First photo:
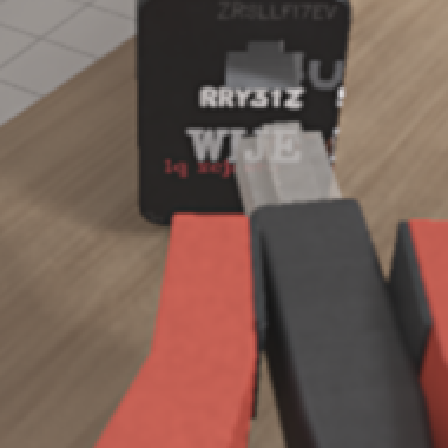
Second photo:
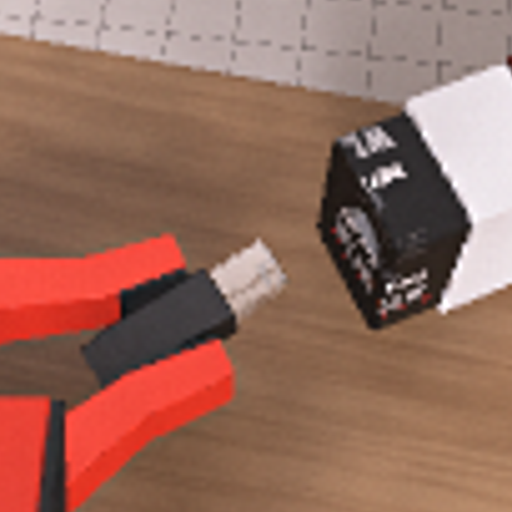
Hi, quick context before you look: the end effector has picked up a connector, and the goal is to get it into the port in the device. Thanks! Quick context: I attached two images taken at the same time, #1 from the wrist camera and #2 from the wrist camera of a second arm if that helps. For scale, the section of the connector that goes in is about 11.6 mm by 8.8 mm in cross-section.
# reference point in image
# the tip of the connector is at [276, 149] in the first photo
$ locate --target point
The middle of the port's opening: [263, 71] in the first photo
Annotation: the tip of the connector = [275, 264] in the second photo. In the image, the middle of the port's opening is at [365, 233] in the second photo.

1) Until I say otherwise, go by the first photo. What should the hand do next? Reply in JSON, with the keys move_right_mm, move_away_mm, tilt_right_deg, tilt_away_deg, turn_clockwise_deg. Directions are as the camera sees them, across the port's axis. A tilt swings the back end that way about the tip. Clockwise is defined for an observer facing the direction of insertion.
{"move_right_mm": -0.4, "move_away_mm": 2.3, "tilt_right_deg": -6, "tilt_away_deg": -10, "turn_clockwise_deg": 0}
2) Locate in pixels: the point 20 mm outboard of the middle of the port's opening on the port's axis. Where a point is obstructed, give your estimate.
[273, 145]
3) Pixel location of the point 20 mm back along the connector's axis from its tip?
[308, 262]
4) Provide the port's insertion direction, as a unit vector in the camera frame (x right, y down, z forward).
[-0.01, -0.58, 0.81]
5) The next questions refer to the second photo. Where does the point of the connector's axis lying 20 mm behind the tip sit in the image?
[204, 309]
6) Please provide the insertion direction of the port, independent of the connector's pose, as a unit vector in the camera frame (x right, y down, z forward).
[0.92, -0.36, 0.16]
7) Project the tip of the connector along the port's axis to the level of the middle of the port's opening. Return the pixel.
[366, 228]
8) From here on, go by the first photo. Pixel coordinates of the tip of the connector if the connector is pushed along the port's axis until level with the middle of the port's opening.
[264, 59]
